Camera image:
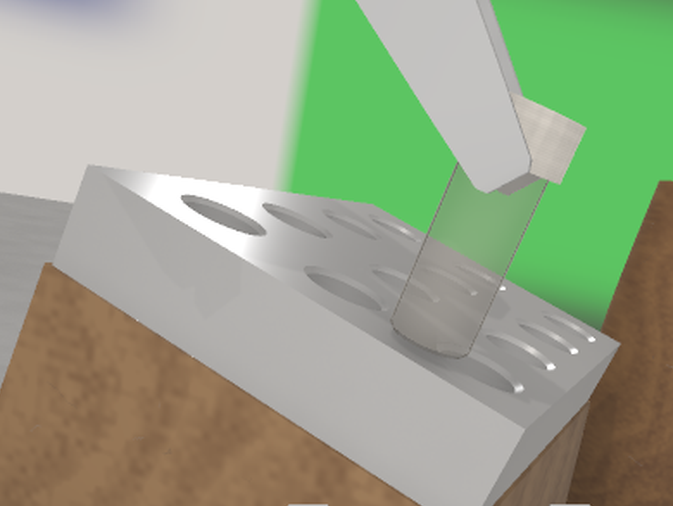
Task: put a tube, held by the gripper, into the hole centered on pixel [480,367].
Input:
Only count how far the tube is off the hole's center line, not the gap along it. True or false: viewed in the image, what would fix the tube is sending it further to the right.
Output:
True
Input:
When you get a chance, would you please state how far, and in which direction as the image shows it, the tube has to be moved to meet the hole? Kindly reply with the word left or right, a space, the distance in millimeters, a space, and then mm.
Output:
right 12 mm
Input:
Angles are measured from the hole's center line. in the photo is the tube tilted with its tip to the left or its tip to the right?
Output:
right
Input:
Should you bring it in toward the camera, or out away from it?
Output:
Out away from it
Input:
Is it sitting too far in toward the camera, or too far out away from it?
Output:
Too far in toward the camera
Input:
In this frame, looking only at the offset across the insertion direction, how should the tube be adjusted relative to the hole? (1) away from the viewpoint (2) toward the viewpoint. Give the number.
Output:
1
